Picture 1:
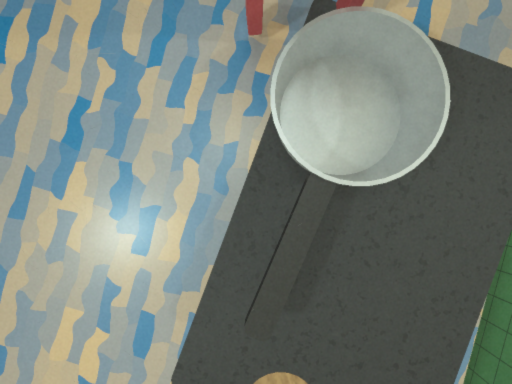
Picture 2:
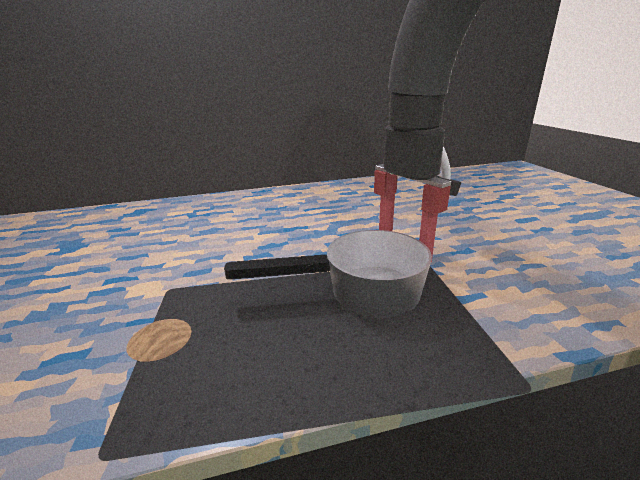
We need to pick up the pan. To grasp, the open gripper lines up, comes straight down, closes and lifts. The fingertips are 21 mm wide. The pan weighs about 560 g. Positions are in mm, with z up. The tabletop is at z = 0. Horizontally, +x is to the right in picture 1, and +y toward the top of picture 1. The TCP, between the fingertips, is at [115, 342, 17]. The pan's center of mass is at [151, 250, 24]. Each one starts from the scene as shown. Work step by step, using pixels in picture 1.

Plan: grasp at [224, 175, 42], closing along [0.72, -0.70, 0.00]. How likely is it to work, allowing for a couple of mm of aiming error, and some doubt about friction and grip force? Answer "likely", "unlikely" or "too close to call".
Open fingertips: [405, 174] and [465, 233]
Their height above the table: 42 mm
Way in: a finger hits the pan at [413, 168].
Answer: unlikely

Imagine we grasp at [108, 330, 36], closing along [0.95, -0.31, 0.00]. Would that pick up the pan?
Open fingertips: [255, 7] and [333, 33]
Their height above the table: 36 mm
Way in: a finger hits the pan at [359, 10].
Answer: No

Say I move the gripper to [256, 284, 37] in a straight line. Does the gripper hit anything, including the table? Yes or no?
Path of the gripper's tip: [299, 18] to [469, 75]
Height above the table: 17 mm to 37 mm
After 37 mm, a finger hits the pan at [306, 23].
Answer: Yes

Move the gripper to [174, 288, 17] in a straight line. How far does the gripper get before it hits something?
Path of the gripper's tip: [299, 18] to [364, 78]
Height above the table: 17 mm to 17 mm
After 15 mm, a finger hits the pan at [369, 7].
Answer: About 15 mm
